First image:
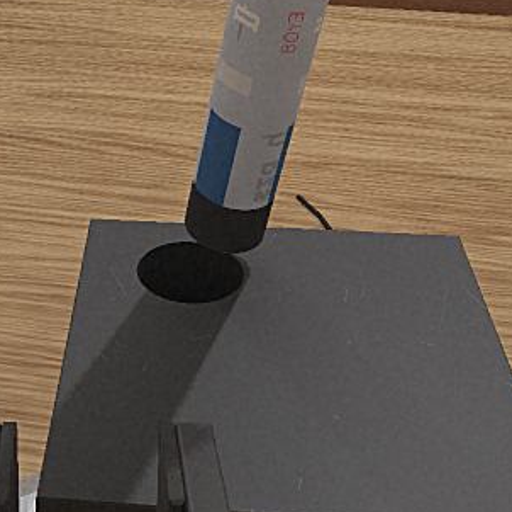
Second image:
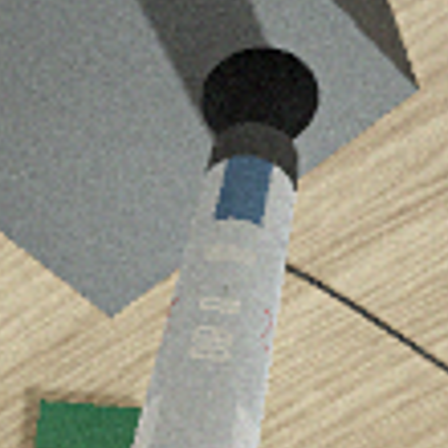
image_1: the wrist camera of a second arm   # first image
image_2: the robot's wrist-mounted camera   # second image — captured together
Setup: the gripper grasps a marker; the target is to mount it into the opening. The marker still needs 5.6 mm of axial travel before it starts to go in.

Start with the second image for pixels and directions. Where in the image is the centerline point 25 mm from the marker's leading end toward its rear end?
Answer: [235, 256]
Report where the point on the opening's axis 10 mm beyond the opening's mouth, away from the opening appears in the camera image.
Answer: [264, 133]
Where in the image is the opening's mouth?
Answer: [259, 99]
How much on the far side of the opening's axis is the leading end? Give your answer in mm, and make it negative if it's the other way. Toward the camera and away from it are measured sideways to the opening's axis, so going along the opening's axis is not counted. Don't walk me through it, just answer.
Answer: 6.9
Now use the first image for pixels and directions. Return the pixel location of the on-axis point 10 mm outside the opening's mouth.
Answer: [192, 222]
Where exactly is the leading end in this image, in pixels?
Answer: [223, 230]
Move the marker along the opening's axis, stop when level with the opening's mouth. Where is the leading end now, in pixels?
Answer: [221, 257]
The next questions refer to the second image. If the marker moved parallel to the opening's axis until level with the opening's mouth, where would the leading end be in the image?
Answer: [253, 138]
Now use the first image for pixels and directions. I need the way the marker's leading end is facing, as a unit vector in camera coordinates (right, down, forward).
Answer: [-0.11, 0.80, 0.59]
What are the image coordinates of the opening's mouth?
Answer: [190, 271]
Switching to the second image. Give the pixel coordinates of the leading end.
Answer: [255, 157]
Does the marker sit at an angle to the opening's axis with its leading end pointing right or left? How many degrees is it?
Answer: 10.0° right
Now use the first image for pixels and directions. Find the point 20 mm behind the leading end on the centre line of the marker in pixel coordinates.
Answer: [245, 136]
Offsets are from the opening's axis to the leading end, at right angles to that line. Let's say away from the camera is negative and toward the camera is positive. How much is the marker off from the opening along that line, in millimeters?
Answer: -4.8 mm
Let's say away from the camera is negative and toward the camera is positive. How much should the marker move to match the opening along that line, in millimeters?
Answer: +4.8 mm
